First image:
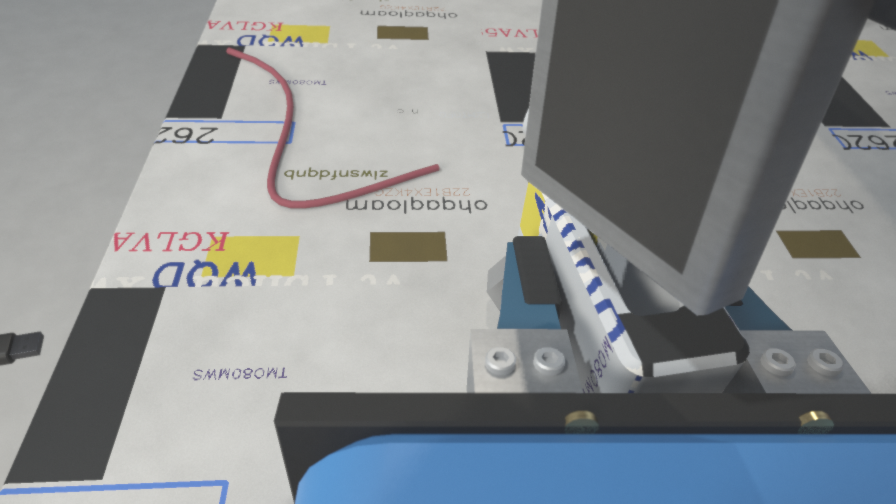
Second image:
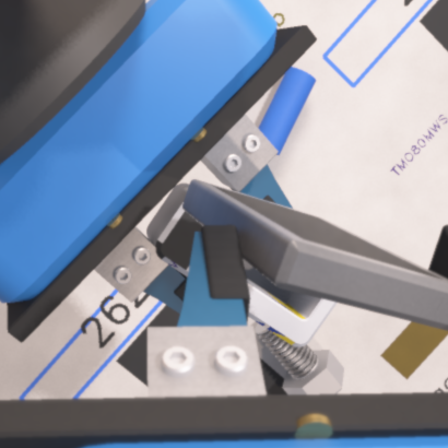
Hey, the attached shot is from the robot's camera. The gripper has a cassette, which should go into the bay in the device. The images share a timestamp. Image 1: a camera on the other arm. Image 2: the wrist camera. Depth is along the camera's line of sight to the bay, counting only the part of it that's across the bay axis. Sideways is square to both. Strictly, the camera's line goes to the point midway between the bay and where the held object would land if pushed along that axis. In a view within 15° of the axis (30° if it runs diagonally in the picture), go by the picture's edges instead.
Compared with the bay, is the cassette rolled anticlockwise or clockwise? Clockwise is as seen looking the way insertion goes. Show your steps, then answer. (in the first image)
Across its tip, its midline runs from (541, 178) to (712, 308)
Matched to the bay, that would run from (570, 174) to (677, 318)
So it's rolled about 17° anticlockwise
So: Anticlockwise

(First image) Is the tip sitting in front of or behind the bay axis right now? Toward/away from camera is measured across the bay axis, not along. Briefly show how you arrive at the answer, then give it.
The first image: tip at (614, 234), bay at (613, 230)
The second image: tip at (253, 213), bay at (262, 273)
Let g be the gap along the axis, d the offset away from the first image's camera, and s the offset to the right in the first image
s ≈ 0.4 mm
In the first image it looks -0.5 mm out along the axis: 0.76 g + 0.65 d = -0.5
In the second image it looks -12.2 mm out along the axis: 0.34 g + 0.82 d - 0.47 s = -12.2
Solving: g = 18.4 mm, d = -22.3 mm
So: In front

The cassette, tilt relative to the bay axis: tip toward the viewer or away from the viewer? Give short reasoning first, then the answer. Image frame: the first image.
If it were straight, the cassette would be seen about 49° from end-on
It's seen about 57° from end-on
Its back end leans 57 - 49 = 8° away from the viewer, so its tip points toward the viewer
So: Toward

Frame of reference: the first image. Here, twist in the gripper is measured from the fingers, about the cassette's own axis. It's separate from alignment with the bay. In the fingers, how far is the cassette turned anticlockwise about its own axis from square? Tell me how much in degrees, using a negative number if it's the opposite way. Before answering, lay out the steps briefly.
Across its tip, its midline runs from (541, 178) to (712, 308)
Square in the fingers, that would run from (517, 188) to (737, 291)
So it's rolled about 18° clockwise
So: -18

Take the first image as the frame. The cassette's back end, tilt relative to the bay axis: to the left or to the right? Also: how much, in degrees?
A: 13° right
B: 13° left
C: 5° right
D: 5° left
D

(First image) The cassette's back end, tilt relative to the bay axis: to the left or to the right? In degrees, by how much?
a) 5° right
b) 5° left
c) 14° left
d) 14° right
b

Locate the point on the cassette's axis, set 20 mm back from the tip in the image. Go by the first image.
(646, 109)

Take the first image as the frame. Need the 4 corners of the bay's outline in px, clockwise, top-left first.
(557, 167), (598, 164), (684, 308), (632, 314)

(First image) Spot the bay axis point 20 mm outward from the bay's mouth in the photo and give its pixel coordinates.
(643, 147)

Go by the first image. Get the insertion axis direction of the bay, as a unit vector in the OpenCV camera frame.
[-0.06, 0.69, 0.72]

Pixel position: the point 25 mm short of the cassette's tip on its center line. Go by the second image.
(292, 236)

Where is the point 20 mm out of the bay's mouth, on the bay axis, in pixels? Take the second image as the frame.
(281, 289)

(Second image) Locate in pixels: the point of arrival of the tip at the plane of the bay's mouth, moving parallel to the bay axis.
(237, 205)

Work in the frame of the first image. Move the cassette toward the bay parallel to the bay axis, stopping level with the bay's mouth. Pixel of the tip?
(587, 309)
